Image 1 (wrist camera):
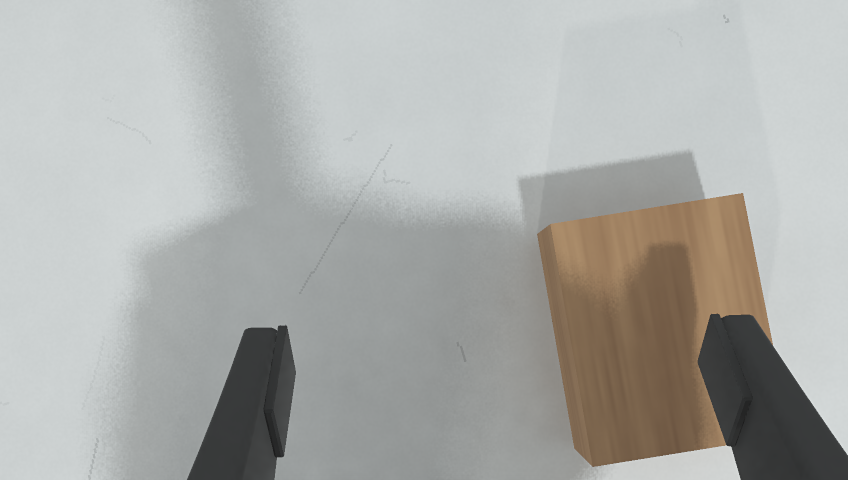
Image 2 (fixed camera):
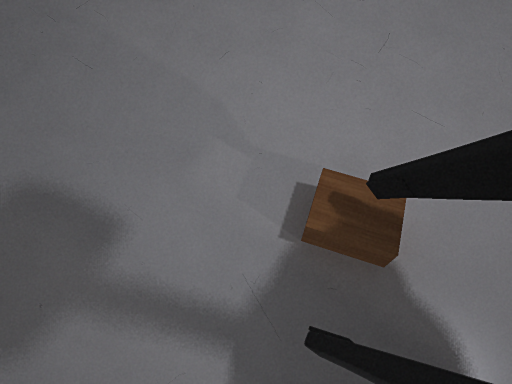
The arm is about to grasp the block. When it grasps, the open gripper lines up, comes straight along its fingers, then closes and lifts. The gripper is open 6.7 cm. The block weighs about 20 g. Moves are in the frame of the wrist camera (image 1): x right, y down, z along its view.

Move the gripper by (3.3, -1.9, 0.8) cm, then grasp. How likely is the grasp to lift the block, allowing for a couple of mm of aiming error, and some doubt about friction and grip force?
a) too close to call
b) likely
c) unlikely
c

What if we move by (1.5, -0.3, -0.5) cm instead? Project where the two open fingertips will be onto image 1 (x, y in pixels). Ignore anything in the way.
(380, 331) and (808, 319)

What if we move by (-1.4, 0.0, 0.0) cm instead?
(205, 348) and (615, 337)
